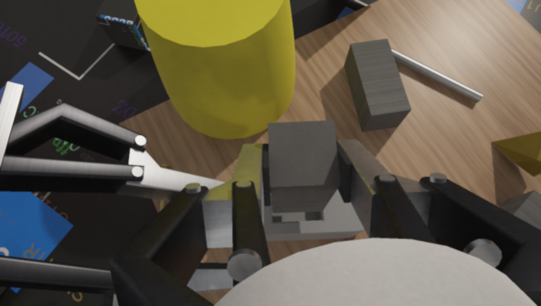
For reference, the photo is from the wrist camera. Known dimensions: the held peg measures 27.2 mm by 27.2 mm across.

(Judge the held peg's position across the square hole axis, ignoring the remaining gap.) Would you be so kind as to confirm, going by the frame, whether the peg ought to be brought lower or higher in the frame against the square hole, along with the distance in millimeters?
Lower, 1.5 mm
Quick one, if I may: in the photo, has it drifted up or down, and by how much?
Up, 1.5 mm
